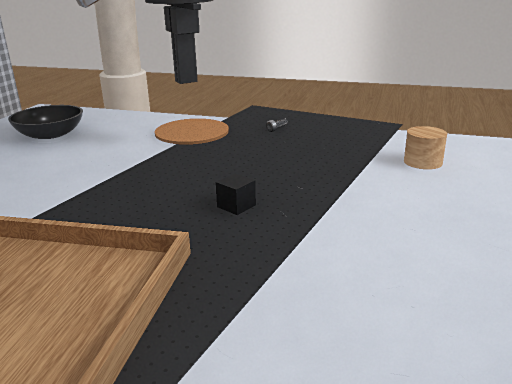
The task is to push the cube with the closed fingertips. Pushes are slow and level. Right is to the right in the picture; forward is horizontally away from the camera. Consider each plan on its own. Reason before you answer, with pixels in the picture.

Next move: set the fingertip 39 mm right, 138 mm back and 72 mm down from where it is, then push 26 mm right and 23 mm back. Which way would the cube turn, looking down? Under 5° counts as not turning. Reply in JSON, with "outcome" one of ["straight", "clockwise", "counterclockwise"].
Center of mass: (236, 193)
Path: (212, 179) to (236, 188)
Looking along the push, its line passes 10 mm left of the center of mass.
Pushing on the left turns it clockwise.
Answer: {"outcome": "clockwise"}

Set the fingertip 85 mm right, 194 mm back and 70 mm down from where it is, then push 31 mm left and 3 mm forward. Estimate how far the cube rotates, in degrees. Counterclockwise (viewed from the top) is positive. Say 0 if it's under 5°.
Center of mass: (236, 193)
Path: (256, 201) to (224, 200)
Looking along the push, its line passes 18 mm left of the center of mass.
Pushing on the left turns it clockwise.
Answer: -35

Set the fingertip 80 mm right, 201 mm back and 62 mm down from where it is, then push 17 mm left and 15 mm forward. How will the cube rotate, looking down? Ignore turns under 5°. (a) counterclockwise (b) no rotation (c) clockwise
Center of mass: (236, 193)
Path: (251, 197) to (233, 191)
Looking along the push, its line passes 10 mm left of the center of mass.
Pushing on the left turns it clockwise.
Answer: c

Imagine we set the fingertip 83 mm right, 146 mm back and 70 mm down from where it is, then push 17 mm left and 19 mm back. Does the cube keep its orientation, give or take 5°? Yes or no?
Center of mass: (236, 193)
Path: (255, 180) to (237, 188)
Looking along the push, its line passes 5 mm right of the center of mass.
Pushing on the right turns it counterclockwise.
Answer: No
